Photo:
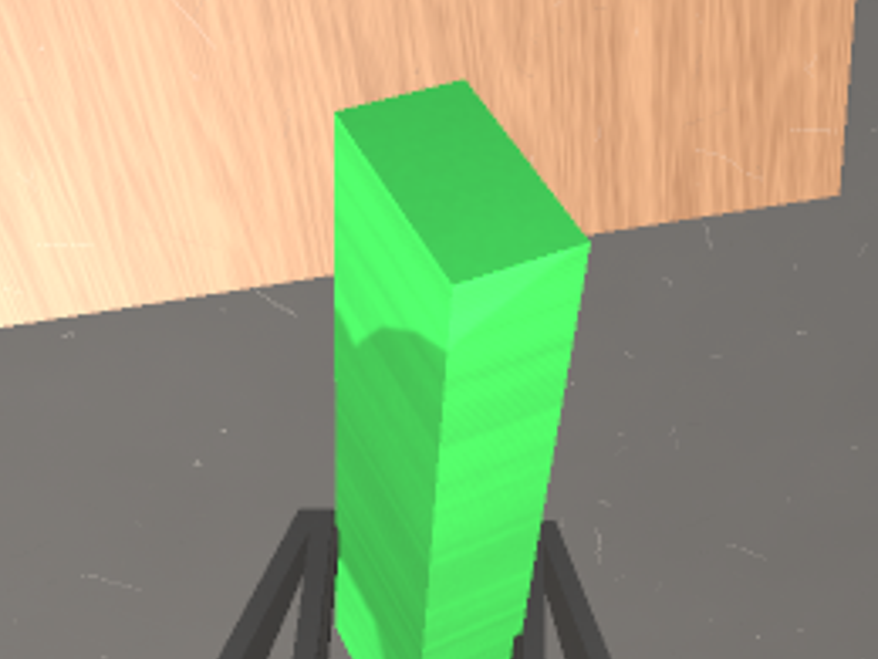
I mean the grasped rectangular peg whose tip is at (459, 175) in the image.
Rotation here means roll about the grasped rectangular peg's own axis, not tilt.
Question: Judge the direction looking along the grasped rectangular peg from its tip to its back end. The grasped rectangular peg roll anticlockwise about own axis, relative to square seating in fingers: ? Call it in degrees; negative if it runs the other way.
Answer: 28.8

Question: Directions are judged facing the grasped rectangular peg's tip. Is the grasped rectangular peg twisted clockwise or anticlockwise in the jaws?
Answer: anticlockwise

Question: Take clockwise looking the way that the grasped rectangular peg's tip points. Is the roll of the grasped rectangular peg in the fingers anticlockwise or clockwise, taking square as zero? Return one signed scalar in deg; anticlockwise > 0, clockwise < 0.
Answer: -28.8
